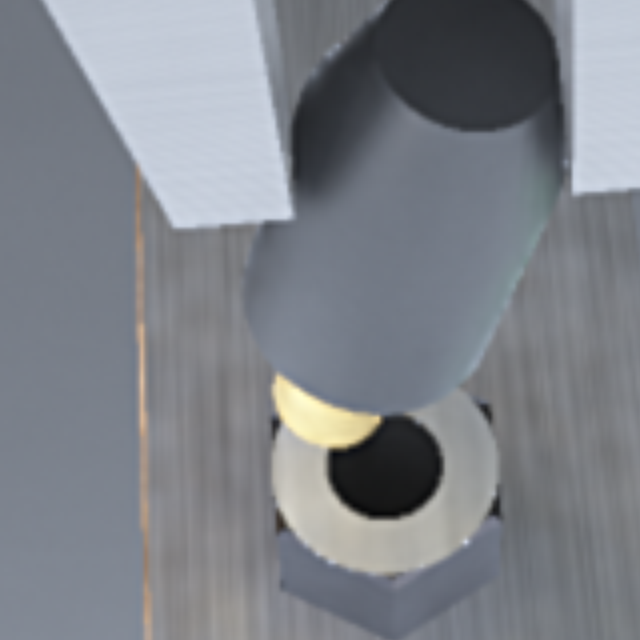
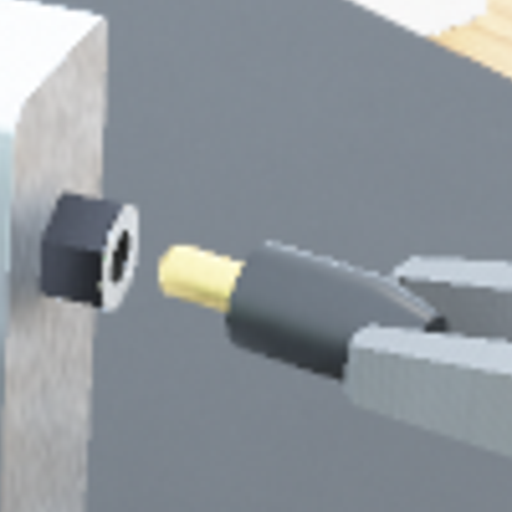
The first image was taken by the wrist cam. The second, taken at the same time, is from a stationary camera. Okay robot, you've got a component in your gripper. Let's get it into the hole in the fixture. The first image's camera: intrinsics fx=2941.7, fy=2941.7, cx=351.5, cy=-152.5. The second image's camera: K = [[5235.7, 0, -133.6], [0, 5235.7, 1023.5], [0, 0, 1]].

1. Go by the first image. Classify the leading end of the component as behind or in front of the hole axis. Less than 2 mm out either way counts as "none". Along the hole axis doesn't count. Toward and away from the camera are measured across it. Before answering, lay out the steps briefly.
The first image: tip at (326, 402), hole at (384, 465)
The second image: tip at (168, 267), hole at (120, 257)
Let g be the gap along the axis, d the offset away from the first image's camera, and s the offset to the right in the first image
s ≈ -2.8 mm
In the first image it looks 3.1 mm out along the axis: 0.42 g + 0.91 d + 0.02 s = 3.1
In the second image it looks 5.3 mm out along the axis: 0.96 g + 0.14 d - 0.26 s = 5.3
Solving: g = 4.6 mm, d = 1.4 mm
So: none
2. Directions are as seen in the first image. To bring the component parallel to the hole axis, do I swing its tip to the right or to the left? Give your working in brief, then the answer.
Tip at (326, 402)
30 mm back along its center line: (453, 84)
If it were straight, that would be at (307, 79)
The difference has a component of 146.0 px to the right
At about 24.26 px/mm, that's 146.0 / 24.26 = 6.0 mm
Its tail end leans asin(6.0 / 30) = 12° that way, so its tip points to the left
So: right
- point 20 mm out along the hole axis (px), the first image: (380, 275)
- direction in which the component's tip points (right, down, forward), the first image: [-0.18, 0.59, 0.79]
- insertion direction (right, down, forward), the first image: [0.02, 0.59, 0.80]
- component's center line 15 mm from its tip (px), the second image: (287, 305)
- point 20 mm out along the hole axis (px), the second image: (295, 294)
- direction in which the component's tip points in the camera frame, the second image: [-0.82, -0.34, 0.46]
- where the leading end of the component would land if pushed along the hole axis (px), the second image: (128, 259)
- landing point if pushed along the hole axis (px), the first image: (328, 442)
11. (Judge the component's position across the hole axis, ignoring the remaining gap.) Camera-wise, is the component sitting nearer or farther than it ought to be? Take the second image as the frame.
farther
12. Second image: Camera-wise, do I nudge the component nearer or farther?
nearer
